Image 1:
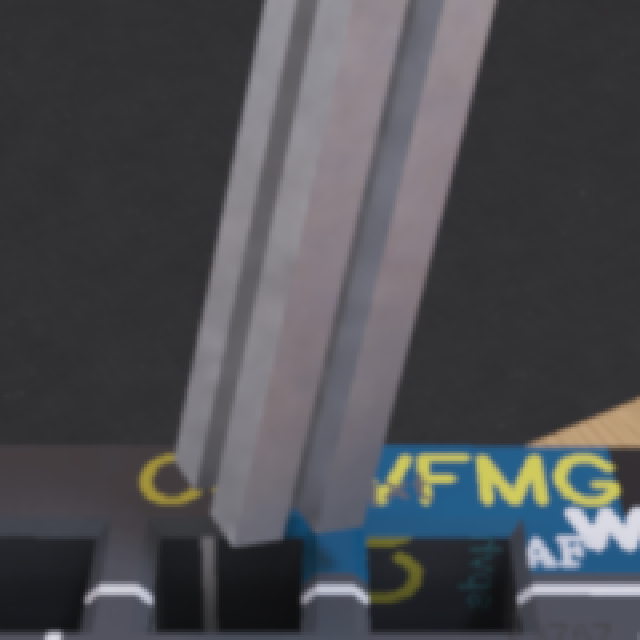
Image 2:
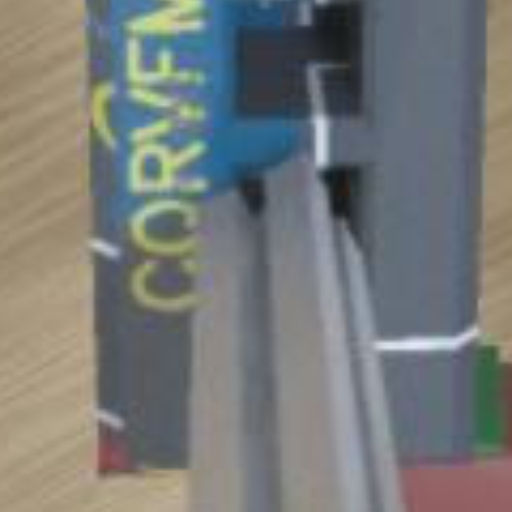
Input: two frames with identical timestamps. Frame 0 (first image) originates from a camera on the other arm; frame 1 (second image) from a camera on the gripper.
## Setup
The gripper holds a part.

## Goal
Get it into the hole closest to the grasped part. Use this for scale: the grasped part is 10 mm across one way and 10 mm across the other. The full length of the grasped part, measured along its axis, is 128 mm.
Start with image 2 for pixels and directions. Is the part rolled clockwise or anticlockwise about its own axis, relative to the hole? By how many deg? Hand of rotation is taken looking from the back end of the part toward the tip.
anticlockwise, 28 degrees
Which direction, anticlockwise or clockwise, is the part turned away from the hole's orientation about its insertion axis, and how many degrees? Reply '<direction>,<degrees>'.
anticlockwise,28
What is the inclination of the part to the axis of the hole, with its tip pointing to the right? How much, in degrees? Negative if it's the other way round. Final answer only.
+1
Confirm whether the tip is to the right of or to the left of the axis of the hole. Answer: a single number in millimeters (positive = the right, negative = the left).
-2
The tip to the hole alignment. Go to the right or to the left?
right
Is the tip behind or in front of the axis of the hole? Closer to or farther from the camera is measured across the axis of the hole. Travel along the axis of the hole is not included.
in front
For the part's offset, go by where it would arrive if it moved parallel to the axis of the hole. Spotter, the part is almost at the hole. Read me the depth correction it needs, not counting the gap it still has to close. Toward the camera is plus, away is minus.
-3 mm
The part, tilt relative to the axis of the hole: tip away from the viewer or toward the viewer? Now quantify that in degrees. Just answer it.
away, 11 degrees
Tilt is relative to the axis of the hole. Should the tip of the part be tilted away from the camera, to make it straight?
No
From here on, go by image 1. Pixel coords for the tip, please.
(267, 492)
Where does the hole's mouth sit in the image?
(228, 572)
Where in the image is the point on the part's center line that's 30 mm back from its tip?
(354, 105)
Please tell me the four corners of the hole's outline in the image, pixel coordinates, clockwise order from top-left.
(159, 525), (303, 525), (301, 623), (146, 623)
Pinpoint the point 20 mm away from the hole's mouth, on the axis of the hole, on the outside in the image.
(222, 330)
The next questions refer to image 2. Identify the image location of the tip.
(279, 231)
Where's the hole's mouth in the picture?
(299, 230)
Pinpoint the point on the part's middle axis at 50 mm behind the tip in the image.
(294, 451)
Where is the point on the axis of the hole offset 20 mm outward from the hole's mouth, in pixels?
(315, 350)
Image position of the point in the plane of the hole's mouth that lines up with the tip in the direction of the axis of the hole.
(275, 201)
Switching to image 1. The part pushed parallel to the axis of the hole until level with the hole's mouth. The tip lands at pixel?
(268, 554)
